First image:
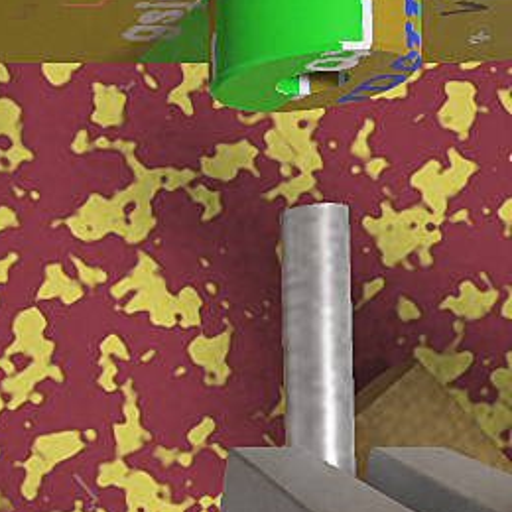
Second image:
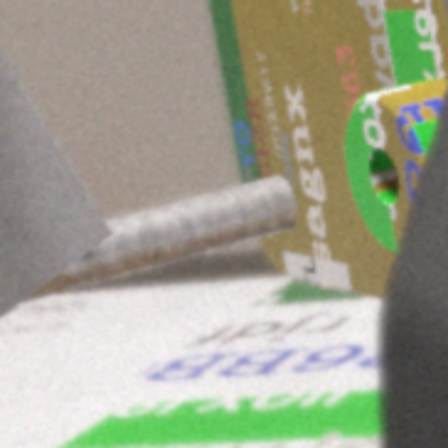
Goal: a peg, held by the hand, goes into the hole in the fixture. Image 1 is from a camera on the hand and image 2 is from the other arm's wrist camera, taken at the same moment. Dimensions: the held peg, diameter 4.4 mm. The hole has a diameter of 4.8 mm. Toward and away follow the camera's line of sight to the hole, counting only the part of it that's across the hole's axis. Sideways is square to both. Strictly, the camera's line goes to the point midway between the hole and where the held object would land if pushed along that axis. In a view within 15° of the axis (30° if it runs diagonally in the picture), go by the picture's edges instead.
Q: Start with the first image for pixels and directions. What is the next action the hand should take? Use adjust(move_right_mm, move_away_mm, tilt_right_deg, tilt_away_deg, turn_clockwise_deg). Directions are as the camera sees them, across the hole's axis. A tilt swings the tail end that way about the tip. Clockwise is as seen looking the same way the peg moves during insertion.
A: adjust(0.1, 0.1, 0, 0, 0)
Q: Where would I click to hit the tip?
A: x=313, y=211
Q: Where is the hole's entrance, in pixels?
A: x=312, y=82
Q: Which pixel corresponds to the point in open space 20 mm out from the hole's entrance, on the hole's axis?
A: x=317, y=360
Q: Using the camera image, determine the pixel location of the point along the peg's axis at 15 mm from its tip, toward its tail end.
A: x=319, y=421
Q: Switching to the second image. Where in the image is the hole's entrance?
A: x=384, y=176
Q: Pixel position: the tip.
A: x=283, y=202
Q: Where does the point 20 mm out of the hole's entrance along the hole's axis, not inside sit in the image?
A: x=161, y=236
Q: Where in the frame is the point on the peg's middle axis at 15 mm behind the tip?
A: x=109, y=249
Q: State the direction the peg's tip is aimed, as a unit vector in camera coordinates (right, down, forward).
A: [0.83, -0.18, 0.53]
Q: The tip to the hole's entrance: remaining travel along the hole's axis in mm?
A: 9.3 mm
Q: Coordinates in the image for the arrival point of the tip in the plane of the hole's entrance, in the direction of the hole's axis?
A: x=383, y=176
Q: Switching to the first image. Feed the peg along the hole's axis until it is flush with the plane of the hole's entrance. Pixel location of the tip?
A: x=311, y=82
